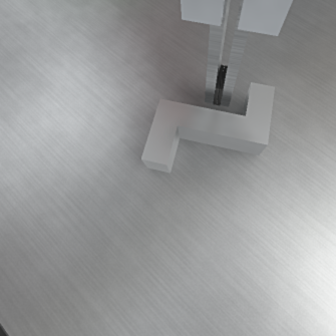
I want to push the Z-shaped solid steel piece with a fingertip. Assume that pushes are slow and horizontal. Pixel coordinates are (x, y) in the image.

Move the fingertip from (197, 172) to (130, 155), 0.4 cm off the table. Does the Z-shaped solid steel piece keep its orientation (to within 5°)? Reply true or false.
false
